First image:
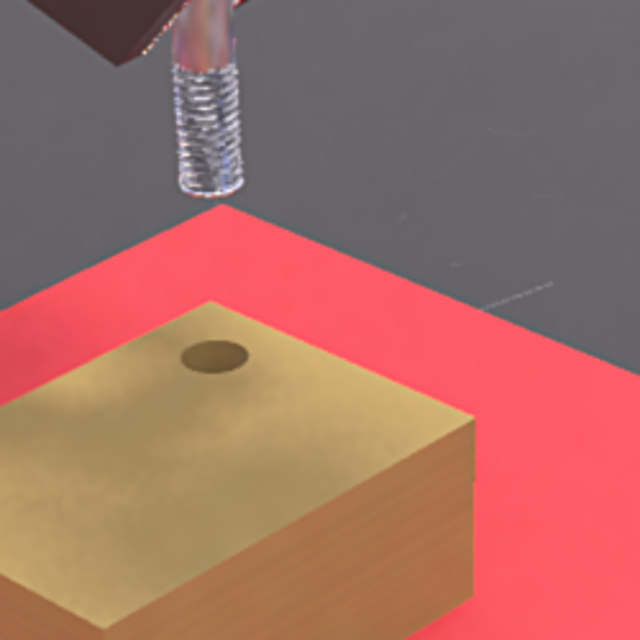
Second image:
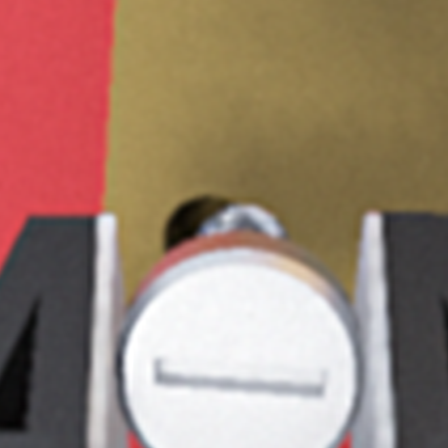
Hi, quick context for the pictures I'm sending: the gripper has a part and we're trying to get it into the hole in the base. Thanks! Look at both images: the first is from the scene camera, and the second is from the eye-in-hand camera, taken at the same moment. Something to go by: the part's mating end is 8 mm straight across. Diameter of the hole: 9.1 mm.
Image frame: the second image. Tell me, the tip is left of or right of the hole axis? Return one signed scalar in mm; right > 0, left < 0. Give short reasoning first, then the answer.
Tip at [243, 252], hole at [207, 240]
Gap along the axis ≈ 27.2 mm
Pushed straight in, it lands at [242, 199]
Its miss has a component of 34.8 px right
Scale that way ≈ 10.02 px/mm
Offset = 34.8 / 10.02 = 3.5 mm
Answer: 3.5

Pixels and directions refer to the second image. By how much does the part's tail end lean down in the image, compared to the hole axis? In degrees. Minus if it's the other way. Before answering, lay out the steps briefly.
Tip at [243, 252]
30 mm back along its center line: [240, 354]
If it were straight, that would be at [245, 346]
The difference has a component of 8.8 px down in the image
At about 15.46 px/mm, that's 8.8 / 15.46 = 0.6 mm
Its tail end leans asin(0.6 / 30) = 1° that way, so its tip points up in the image
Answer: 1

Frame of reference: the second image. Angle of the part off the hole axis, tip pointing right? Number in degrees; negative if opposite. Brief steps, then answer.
Tip at [243, 252]
30 mm back along its center line: [240, 354]
If it were straight, that would be at [245, 346]
The difference has a component of 5.3 px left
At about 15.99 px/mm, that's 5.3 / 15.99 = 0.3 mm
Its tail end leans asin(0.3 / 30) = 1° that way, so its tip points right
Answer: 1

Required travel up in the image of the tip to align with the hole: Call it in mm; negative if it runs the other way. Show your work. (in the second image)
Tip at [243, 252], hole at [207, 240]
Gap along the axis ≈ 27.2 mm
Pushed straight in, it lands at [242, 199]
Its miss has a component of 41.1 px up in the image
Scale that way ≈ 9.87 px/mm
Offset = 41.1 / 9.87 = 4.2 mm
Answer: -4.2

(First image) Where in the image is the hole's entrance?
[214, 356]

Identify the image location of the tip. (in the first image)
[211, 185]

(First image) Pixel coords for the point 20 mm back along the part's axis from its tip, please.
[202, 33]

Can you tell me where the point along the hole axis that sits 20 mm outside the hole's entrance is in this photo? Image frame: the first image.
[207, 218]

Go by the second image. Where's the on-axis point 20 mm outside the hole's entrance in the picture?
[203, 283]

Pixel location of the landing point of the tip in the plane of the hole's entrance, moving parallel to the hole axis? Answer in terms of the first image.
[221, 376]
